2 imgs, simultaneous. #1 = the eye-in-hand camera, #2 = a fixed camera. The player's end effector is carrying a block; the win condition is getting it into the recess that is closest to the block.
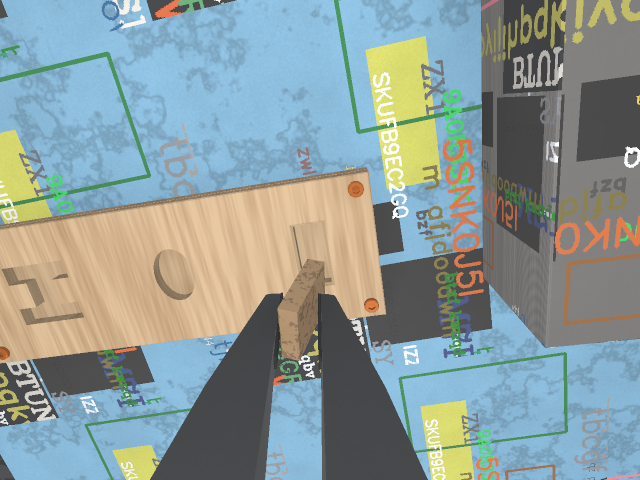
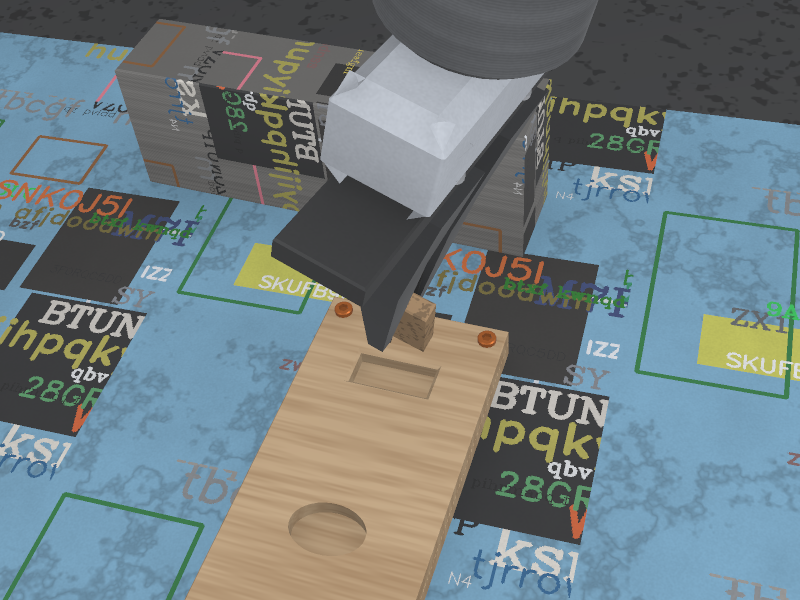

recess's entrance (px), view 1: (312, 255)
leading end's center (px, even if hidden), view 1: (317, 282)
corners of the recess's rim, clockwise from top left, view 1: (292, 227), (321, 223), (331, 282), (303, 286)
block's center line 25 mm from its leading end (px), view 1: (290, 333)
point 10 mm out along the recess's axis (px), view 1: (311, 265)
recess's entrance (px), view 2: (392, 373)
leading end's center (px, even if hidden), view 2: (398, 328)
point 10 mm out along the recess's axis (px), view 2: (390, 352)
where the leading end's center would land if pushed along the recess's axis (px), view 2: (403, 370)
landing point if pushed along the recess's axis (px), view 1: (318, 261)

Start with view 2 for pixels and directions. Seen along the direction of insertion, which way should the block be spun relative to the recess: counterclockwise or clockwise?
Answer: It should be spun counterclockwise.

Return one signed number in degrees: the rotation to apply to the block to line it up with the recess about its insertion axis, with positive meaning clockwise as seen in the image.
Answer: -10.9

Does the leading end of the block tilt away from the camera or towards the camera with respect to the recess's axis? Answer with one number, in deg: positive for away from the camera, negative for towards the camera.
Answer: 21.3

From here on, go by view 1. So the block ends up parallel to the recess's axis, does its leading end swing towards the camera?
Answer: no

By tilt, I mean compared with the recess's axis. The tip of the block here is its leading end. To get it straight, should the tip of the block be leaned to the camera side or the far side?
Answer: Lean it 15.5° to the far side.
